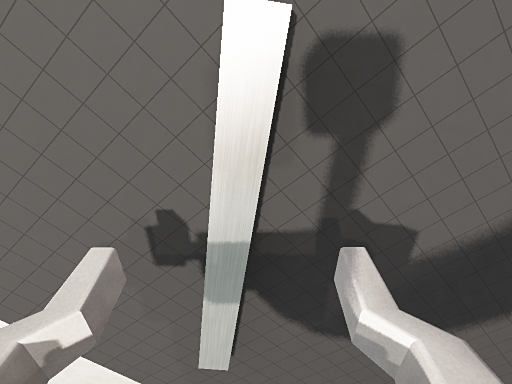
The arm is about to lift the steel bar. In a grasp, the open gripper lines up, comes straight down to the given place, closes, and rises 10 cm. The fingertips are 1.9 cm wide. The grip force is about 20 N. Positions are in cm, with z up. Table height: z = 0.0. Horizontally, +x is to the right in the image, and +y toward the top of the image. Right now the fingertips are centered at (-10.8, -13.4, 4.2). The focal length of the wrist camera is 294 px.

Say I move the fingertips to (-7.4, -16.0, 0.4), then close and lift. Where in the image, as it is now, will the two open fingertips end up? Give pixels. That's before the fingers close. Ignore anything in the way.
(224, 246) and (376, 246)

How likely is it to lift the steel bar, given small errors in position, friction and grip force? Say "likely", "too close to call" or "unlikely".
unlikely
